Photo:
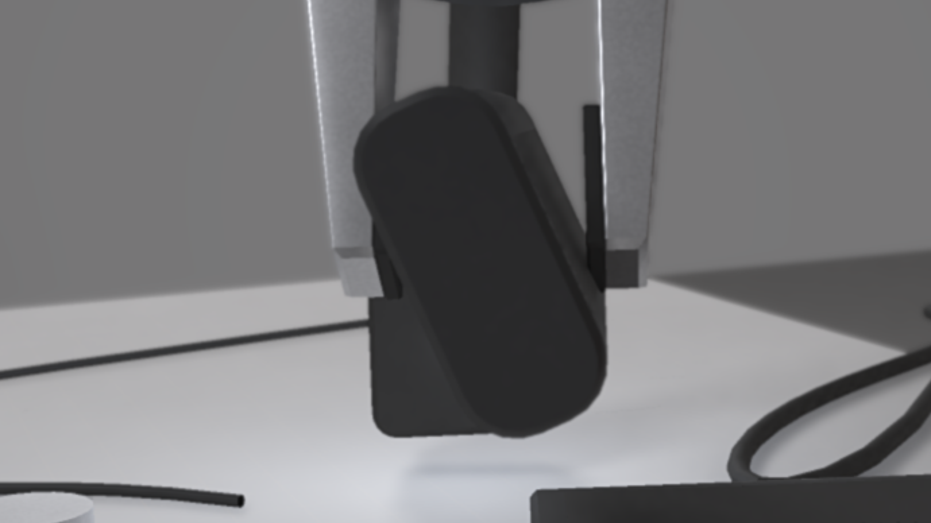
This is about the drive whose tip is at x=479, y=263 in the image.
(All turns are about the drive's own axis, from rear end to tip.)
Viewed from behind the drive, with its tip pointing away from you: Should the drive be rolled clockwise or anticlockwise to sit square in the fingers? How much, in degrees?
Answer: 23° anticlockwise

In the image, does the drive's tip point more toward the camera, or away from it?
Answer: toward
